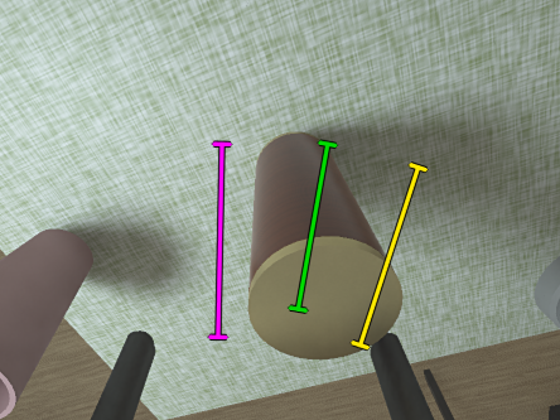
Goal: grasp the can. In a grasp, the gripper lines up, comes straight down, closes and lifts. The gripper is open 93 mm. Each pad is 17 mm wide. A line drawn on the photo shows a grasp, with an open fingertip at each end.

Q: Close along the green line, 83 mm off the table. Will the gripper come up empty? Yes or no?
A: No
